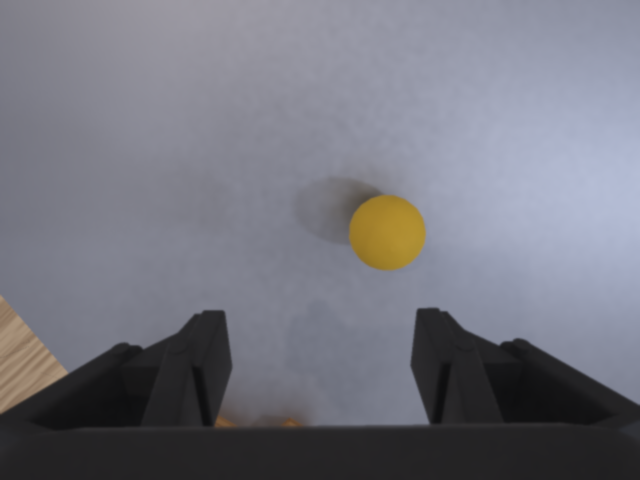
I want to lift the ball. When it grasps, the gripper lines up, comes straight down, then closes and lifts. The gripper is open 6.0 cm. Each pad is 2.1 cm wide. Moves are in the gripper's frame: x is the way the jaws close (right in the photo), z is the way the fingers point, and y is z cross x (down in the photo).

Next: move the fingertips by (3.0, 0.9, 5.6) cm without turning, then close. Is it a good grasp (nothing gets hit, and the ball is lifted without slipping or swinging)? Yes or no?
No

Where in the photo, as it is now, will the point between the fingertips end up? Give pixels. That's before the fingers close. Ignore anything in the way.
(382, 279)

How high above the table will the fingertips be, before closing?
2.1 cm

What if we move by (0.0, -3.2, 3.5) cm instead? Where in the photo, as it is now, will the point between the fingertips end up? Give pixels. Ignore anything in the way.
(319, 212)

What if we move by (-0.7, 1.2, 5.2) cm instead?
(306, 288)
